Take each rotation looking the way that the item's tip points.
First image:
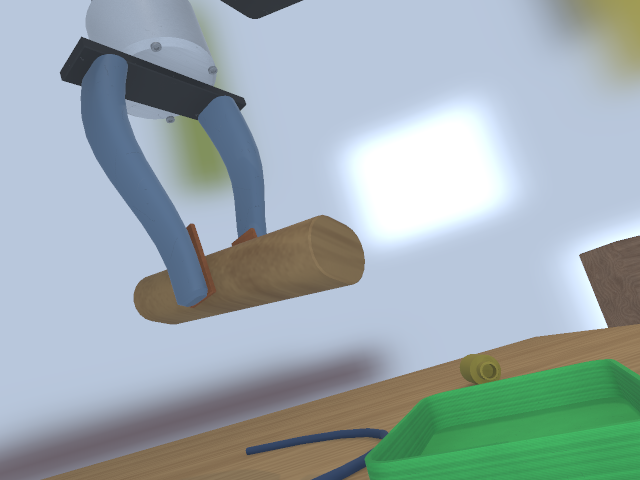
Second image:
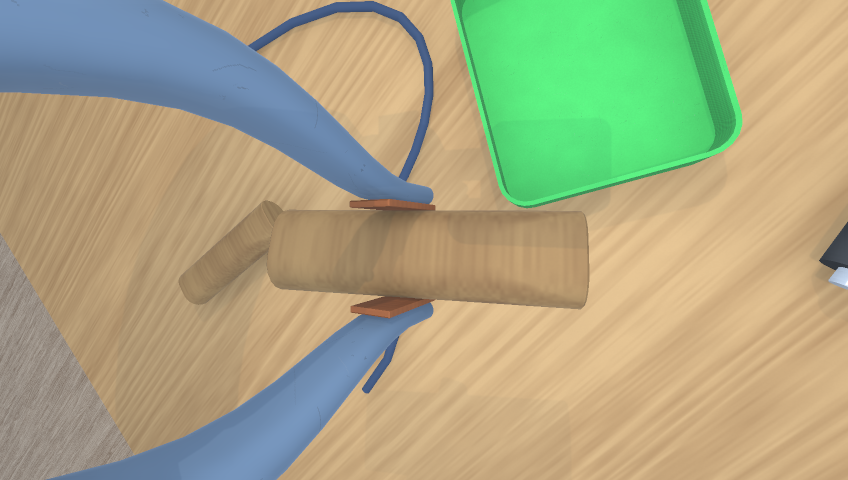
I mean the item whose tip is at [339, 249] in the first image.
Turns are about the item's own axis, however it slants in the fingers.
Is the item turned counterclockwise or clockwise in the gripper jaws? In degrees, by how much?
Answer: Counterclockwise, 15 degrees
